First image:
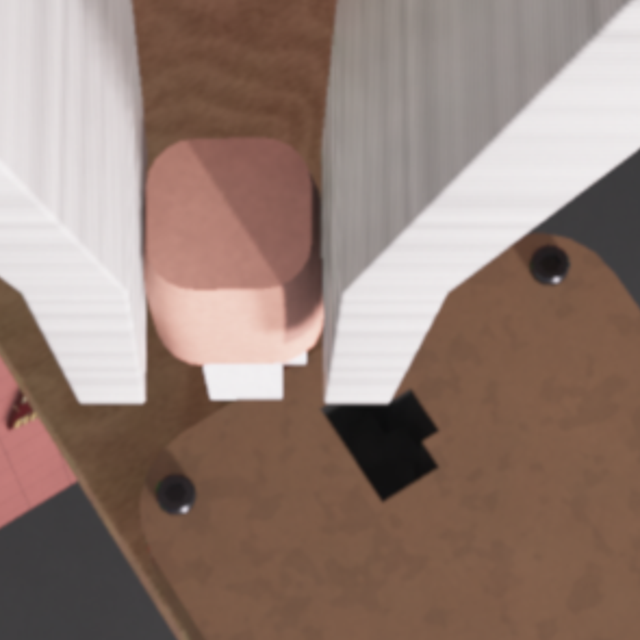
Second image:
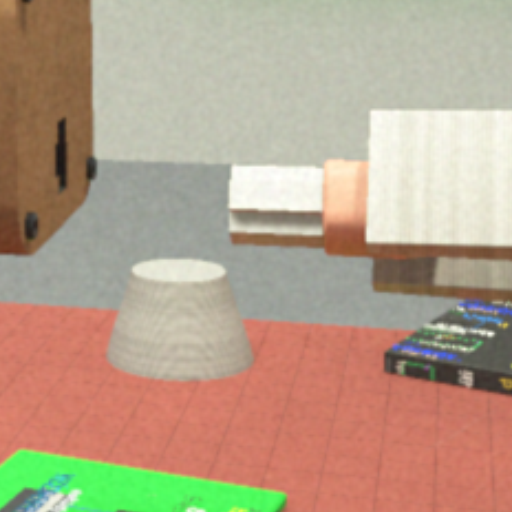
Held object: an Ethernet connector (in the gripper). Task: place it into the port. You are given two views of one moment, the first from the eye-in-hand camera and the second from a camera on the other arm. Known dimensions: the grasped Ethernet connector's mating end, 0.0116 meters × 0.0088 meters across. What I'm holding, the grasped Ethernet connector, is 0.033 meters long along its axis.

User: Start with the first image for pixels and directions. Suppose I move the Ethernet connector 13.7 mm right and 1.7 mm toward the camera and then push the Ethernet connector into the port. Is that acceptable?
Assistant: No. Turn the Ethernet connector 32.1° counterclockwise, as seen from its back end. Then make that move, and push it straight in.
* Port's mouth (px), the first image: [379, 437]
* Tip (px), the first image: [246, 339]
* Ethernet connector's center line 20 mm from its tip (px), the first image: [236, 269]
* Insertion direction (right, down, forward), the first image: [0.02, 0.21, 0.98]
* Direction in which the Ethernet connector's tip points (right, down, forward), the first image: [0.05, 0.20, 0.98]
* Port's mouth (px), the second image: [62, 155]
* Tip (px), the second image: [231, 205]
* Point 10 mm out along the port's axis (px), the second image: [122, 157]
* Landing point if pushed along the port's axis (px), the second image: [75, 198]
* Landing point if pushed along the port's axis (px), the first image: [251, 414]
